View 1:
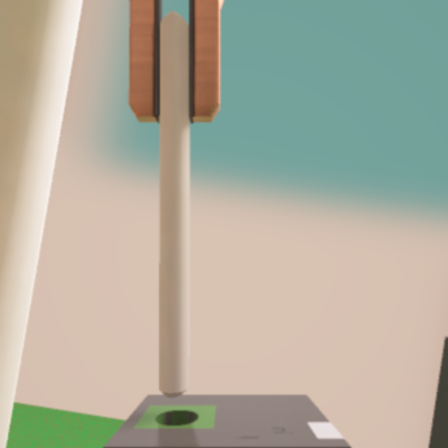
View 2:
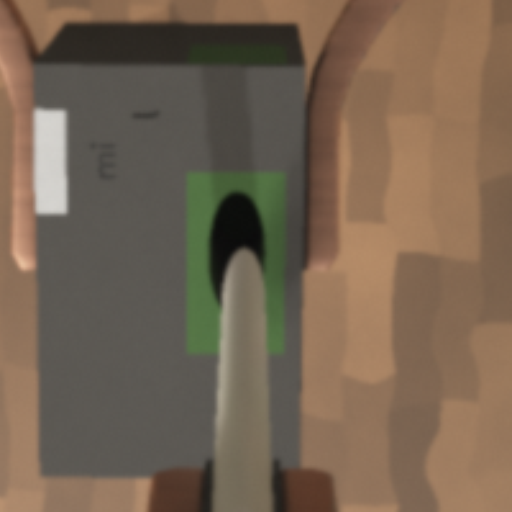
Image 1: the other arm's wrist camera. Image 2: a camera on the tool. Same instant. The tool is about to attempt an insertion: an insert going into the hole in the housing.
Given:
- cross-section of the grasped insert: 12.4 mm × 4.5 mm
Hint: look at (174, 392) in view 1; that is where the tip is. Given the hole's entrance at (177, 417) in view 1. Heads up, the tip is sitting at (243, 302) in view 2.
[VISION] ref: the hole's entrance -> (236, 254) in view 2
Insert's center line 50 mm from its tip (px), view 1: (175, 67)
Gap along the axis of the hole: 3.0 mm
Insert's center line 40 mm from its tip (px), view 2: (242, 481)
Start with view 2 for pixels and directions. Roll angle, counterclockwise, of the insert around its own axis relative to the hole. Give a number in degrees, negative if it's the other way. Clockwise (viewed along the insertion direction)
0
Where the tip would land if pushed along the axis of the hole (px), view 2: (244, 292)
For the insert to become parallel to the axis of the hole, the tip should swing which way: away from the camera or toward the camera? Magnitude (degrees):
Toward, 1 degree
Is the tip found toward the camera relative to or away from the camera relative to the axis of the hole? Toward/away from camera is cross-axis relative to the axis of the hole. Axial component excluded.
Away
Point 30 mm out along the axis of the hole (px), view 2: (234, 367)
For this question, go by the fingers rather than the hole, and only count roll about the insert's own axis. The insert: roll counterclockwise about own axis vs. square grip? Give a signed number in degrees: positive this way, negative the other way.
0
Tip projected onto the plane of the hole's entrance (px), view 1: (173, 412)
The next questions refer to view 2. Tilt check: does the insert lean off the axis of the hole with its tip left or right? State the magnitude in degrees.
0 degrees
